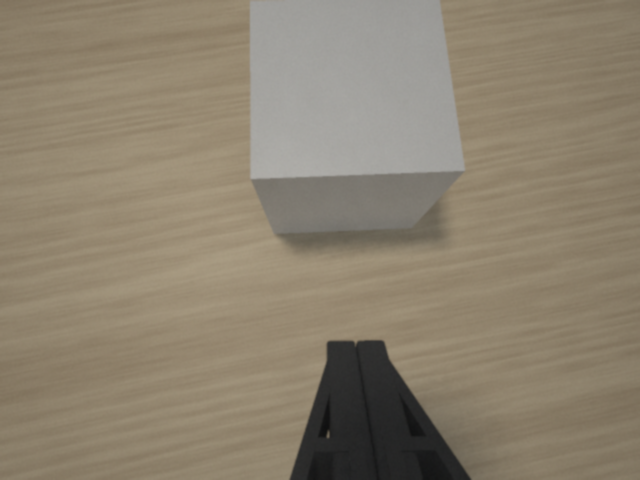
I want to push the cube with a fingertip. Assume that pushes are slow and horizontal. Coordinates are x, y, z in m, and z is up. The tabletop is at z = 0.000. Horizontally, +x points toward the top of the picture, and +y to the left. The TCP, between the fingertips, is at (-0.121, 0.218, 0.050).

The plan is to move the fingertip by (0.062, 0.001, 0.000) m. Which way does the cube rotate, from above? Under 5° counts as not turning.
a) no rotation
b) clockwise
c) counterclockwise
a

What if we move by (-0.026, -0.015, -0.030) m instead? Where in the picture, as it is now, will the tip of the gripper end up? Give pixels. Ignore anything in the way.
(396, 437)

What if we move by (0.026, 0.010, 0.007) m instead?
(314, 247)
